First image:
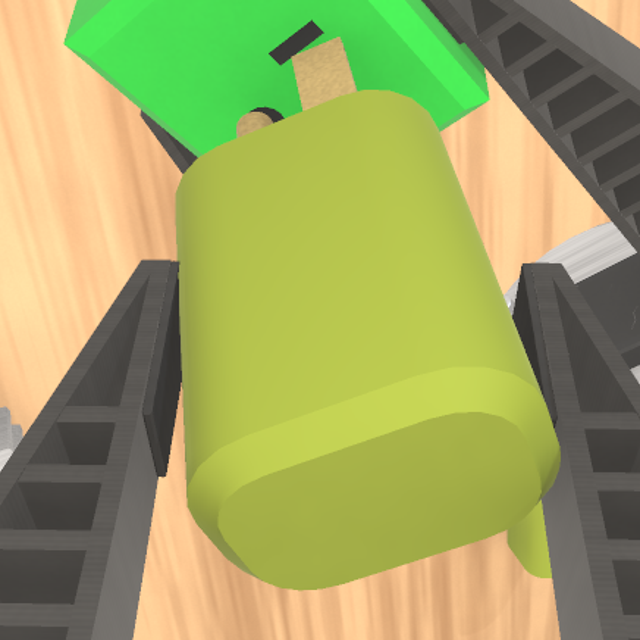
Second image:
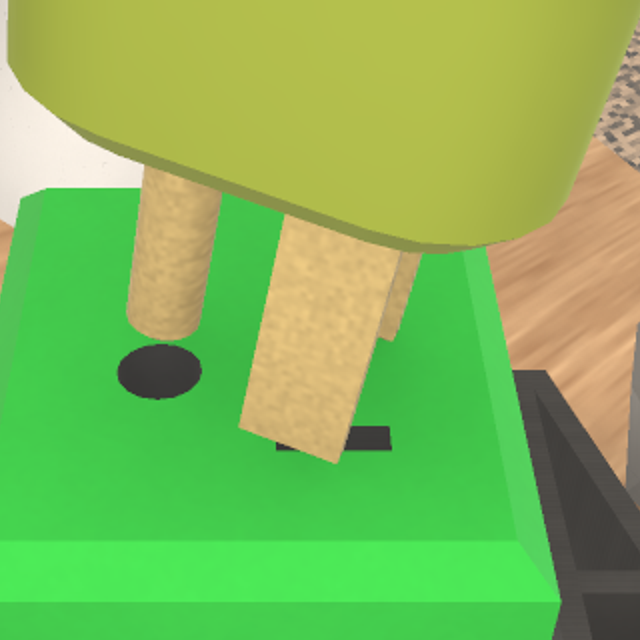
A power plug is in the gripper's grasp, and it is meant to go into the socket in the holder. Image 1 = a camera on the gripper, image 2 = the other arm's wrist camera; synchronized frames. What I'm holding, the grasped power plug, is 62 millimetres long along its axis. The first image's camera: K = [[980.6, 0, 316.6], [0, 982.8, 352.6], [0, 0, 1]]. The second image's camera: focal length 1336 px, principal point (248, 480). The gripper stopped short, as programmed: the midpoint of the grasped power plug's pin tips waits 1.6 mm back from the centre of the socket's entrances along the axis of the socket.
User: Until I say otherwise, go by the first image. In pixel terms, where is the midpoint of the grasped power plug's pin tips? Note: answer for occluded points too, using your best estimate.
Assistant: (297, 108)

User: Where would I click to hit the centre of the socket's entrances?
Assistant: (298, 100)

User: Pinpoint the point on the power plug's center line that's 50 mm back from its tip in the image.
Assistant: (359, 401)

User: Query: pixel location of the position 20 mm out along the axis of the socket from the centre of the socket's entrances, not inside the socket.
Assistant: (295, 206)

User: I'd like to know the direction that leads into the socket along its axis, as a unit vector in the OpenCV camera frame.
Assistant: [0.01, -0.77, 0.64]

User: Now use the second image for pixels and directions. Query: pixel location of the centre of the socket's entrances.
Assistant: (250, 371)

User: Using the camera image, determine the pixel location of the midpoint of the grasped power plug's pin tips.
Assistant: (247, 352)

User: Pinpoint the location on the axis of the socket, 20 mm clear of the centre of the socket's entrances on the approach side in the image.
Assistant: (250, 90)

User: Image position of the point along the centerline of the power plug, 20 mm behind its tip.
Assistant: (306, 72)

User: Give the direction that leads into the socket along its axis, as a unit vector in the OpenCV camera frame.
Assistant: [0.00, 0.70, 0.71]

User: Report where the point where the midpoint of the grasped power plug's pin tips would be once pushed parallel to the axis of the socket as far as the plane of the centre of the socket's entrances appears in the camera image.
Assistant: (247, 371)

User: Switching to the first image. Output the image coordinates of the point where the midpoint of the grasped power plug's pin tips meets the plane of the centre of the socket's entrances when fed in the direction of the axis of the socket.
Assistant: (297, 101)

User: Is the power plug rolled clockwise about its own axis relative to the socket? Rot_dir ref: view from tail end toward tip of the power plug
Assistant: Yes

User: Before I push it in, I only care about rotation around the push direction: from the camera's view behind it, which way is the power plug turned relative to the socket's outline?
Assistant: Clockwise

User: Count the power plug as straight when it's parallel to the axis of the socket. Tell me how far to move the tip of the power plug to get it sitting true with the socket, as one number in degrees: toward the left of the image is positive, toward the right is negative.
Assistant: -8°

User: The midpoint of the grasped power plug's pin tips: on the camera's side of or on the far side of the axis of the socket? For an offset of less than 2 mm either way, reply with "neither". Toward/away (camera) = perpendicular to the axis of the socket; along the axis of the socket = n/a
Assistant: neither

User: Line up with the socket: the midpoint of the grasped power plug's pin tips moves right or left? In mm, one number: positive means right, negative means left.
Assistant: 0.1

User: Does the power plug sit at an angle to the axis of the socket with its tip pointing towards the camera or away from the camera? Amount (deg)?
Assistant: Away, 5°

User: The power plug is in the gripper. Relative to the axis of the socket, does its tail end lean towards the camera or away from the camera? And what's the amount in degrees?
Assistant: Towards, 5°

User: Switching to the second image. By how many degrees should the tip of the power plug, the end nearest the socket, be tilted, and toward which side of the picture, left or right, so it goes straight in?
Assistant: 9° to the right

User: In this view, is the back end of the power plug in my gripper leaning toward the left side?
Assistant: No
